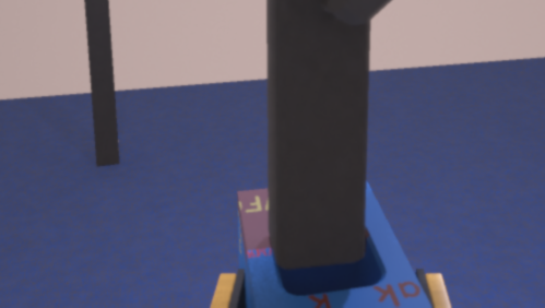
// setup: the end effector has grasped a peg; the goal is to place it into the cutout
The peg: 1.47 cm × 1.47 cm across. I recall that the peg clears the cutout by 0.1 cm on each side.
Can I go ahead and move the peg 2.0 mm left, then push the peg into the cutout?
No. That move goes the wrong way. Swing the peg's back end 9.0° toward the camera, pivoting on its tip. Shift the peg 2.0 mm right. Then guide it straight in.
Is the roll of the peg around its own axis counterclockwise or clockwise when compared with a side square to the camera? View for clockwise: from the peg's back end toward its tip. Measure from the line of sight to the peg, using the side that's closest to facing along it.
Counterclockwise
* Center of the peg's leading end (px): (314, 245)
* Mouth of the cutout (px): (325, 253)
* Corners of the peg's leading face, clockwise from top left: (271, 230), (342, 223), (361, 261), (281, 270)
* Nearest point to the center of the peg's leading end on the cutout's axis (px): (325, 247)
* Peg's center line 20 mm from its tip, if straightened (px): (317, 142)
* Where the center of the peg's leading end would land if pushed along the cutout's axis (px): (314, 251)
